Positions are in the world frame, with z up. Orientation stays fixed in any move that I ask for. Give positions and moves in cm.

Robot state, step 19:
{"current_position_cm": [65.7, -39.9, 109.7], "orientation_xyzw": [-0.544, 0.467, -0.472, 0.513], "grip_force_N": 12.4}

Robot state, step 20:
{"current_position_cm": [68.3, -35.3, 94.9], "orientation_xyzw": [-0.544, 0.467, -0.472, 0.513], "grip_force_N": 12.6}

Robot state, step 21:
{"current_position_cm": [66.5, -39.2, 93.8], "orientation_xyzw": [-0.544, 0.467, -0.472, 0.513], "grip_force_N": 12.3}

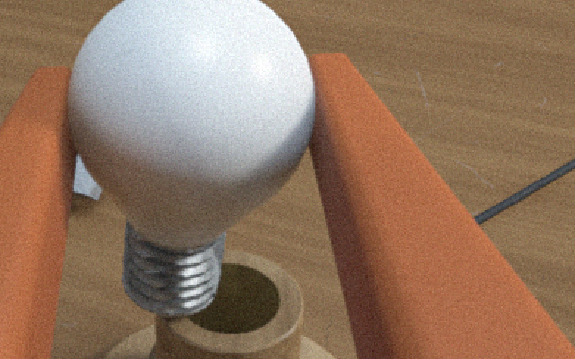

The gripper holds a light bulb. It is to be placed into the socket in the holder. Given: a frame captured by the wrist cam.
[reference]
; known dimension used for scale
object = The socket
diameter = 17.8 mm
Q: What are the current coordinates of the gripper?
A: [66.5, -39.2, 93.8]
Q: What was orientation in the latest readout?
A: [-0.544, 0.467, -0.472, 0.513]
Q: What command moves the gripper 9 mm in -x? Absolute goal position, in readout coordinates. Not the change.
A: [65.6, -39.2, 93.8]
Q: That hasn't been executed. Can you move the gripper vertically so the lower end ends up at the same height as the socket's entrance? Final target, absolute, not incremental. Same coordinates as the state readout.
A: [66.5, -39.2, 93.6]
